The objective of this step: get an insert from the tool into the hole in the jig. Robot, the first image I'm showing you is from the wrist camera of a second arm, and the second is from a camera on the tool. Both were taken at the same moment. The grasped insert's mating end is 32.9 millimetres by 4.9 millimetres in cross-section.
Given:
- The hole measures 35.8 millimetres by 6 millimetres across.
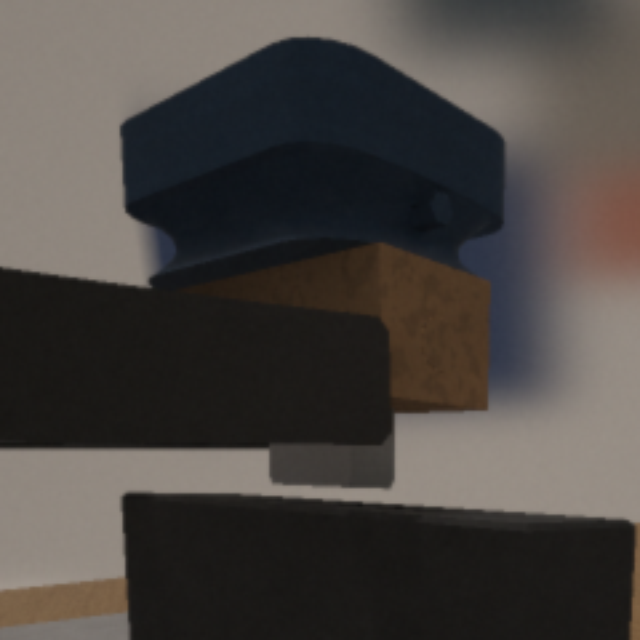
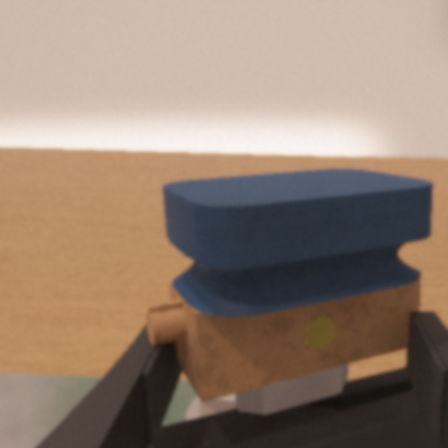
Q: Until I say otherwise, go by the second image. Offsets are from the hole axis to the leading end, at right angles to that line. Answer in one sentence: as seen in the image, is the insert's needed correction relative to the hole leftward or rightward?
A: Its needed correction is rightward.
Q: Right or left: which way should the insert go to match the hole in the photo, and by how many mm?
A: Right, 18.8 mm
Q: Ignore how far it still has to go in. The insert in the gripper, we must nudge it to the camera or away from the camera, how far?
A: Away from the camera, 8.9 mm.
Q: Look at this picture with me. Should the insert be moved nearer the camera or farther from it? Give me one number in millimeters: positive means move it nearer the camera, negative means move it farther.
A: -8.9 mm
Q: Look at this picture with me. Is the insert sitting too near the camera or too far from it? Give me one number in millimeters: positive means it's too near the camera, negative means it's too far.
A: +8.9 mm
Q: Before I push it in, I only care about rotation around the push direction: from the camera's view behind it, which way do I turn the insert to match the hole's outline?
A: Clockwise
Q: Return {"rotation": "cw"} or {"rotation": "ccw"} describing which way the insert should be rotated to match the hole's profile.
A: {"rotation": "cw"}
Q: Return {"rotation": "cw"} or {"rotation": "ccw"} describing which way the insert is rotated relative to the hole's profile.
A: {"rotation": "ccw"}
